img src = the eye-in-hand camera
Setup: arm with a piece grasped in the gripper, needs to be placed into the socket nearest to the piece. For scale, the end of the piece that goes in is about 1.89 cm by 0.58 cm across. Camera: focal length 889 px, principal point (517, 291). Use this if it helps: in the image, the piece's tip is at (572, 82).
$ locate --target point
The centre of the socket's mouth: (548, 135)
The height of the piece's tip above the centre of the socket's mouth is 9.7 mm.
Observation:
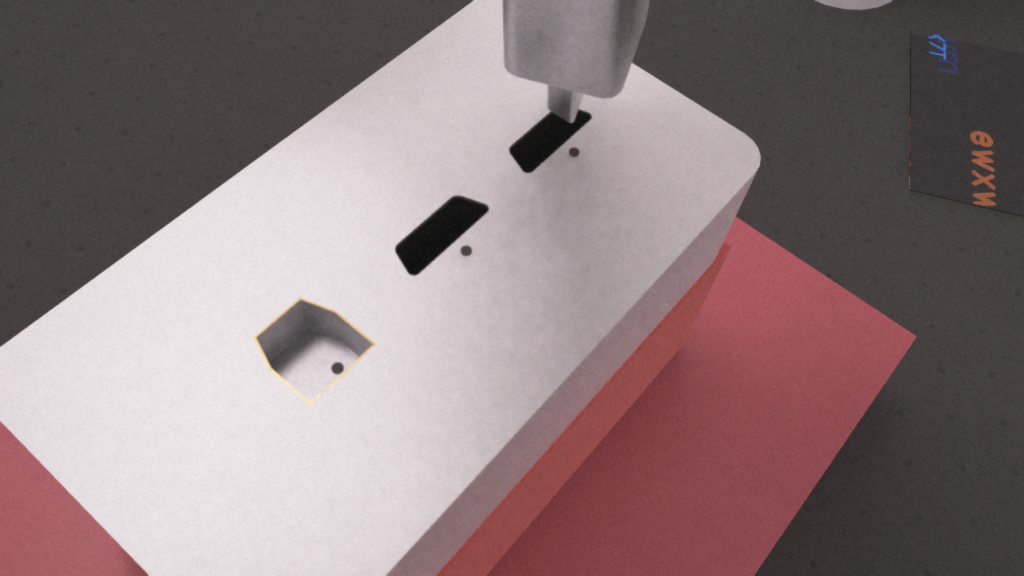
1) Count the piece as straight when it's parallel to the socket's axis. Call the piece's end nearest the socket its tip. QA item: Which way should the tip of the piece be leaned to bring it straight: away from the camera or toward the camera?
The tip should be leaned 6° toward the camera.
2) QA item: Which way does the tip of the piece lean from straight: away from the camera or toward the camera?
The tip leans 6° away from the camera.
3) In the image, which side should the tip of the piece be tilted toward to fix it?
Left
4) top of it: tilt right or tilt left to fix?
right
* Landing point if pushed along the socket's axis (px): (566, 118)
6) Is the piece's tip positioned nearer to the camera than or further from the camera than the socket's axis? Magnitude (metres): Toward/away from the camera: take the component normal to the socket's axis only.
0.0050 m further
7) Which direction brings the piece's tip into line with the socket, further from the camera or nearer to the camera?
Nearer
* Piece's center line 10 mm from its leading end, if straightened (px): (579, 40)
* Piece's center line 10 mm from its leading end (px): (575, 44)
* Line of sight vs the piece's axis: 40°
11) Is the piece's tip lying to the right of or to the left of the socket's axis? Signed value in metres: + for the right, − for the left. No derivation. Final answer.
0.0029
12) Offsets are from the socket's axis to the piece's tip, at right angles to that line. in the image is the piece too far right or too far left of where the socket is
too far right
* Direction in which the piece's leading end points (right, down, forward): [0.00, 0.44, 0.90]
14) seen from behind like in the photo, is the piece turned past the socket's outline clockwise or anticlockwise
anticlockwise
